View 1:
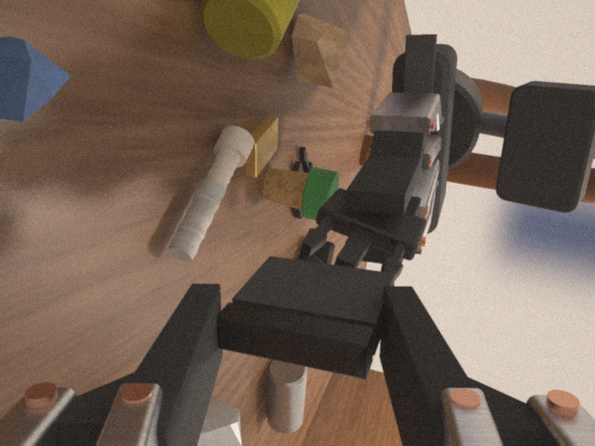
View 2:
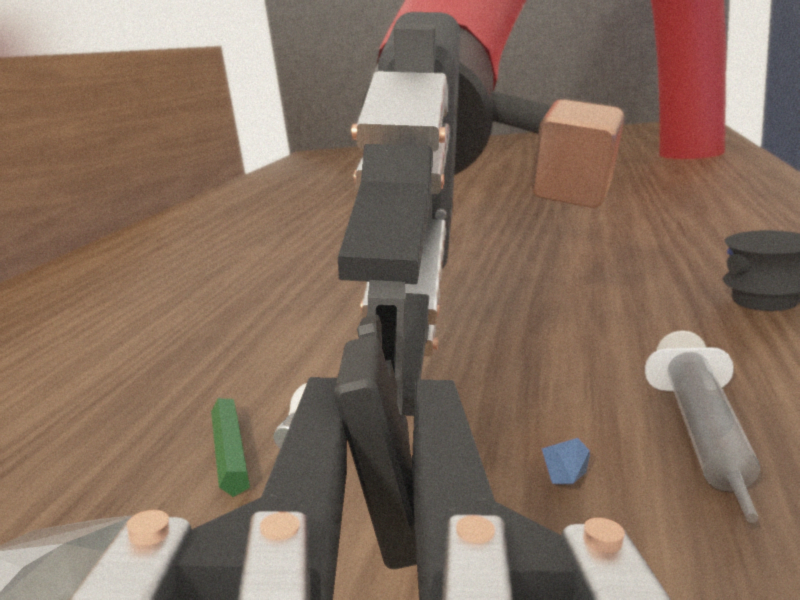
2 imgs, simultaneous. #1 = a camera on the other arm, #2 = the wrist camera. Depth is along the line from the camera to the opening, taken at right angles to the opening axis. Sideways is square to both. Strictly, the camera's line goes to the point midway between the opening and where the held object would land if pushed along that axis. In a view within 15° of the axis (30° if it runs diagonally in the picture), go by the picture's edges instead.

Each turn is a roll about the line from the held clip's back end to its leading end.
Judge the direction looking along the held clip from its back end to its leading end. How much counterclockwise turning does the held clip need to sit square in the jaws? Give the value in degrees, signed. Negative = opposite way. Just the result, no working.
-16

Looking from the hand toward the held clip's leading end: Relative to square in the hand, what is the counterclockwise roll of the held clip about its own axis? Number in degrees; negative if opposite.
16

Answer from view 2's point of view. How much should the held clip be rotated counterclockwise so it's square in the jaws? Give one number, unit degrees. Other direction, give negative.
-16

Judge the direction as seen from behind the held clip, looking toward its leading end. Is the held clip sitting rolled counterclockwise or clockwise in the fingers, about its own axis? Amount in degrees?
Counterclockwise, 16 deg
